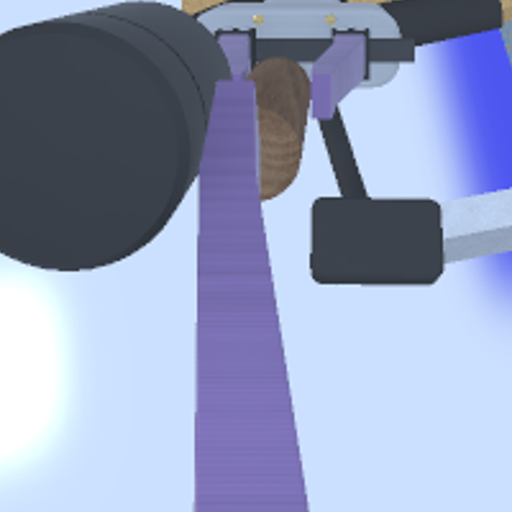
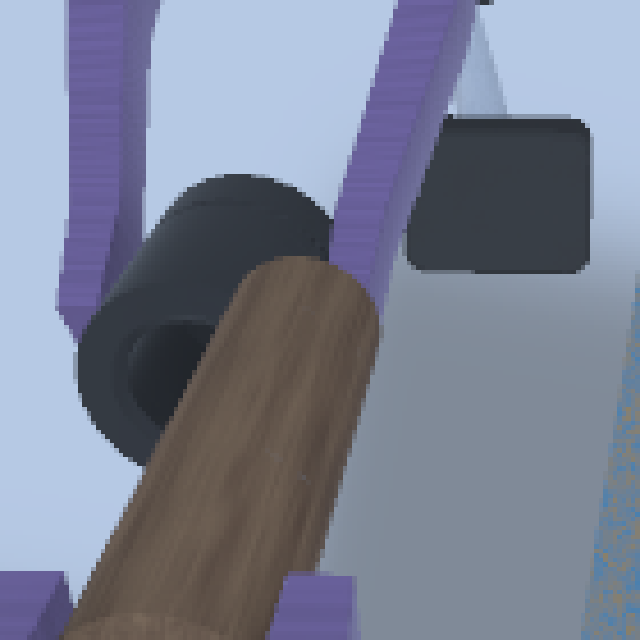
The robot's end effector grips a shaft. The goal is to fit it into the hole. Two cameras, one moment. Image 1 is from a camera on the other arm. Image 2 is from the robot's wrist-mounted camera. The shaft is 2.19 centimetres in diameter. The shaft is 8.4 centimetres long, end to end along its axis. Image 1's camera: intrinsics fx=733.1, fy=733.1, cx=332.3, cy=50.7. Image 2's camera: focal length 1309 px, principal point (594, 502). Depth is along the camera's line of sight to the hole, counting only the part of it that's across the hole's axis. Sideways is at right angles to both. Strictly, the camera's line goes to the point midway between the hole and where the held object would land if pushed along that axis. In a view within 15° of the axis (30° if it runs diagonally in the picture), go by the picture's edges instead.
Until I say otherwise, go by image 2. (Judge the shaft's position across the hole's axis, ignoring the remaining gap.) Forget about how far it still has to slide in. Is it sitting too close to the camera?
Yes
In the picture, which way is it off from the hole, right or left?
right
